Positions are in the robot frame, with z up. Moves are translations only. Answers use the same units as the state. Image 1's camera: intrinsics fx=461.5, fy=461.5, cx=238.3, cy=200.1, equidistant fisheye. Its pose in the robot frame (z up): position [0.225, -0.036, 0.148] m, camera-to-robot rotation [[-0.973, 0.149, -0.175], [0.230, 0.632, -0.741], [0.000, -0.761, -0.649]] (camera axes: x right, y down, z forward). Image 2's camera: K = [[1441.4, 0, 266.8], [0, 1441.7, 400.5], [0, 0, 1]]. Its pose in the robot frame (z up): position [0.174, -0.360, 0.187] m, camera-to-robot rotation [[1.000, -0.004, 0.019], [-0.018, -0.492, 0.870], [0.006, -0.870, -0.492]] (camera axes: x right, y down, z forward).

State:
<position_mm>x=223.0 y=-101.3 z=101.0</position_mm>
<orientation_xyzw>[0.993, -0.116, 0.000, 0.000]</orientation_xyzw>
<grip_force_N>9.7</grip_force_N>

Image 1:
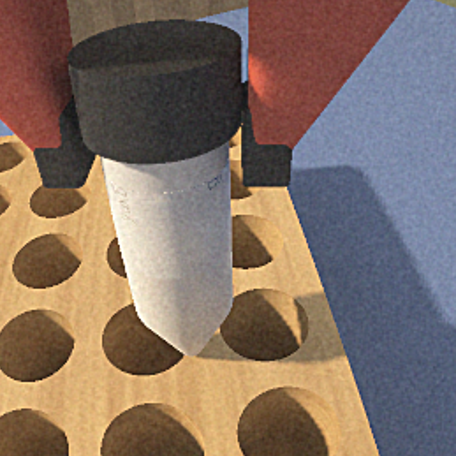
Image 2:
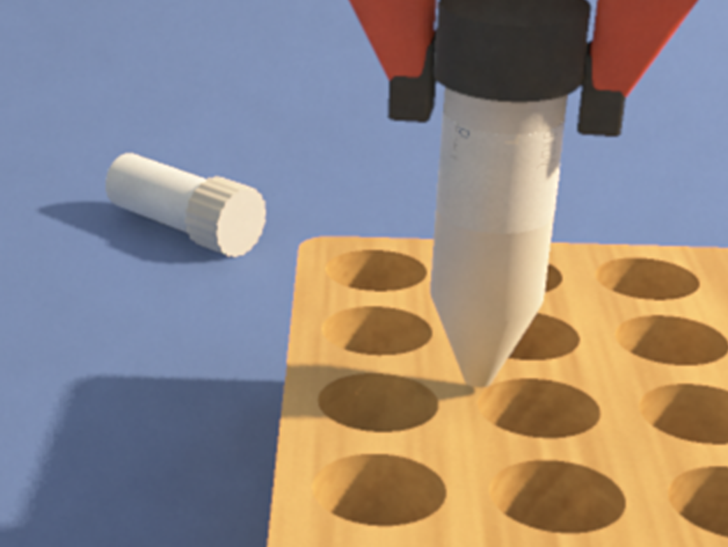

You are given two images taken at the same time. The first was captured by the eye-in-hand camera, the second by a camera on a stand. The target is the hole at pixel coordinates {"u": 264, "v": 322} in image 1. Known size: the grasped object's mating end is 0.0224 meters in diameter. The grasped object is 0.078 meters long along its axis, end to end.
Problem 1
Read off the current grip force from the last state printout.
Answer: 9.7 N
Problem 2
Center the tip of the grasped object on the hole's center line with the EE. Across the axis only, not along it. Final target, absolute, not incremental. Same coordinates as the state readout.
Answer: x=202.1 y=-106.0 z=101.0
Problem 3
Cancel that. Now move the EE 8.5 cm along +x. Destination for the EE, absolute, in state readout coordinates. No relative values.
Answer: x=308.0 y=-101.3 z=101.0
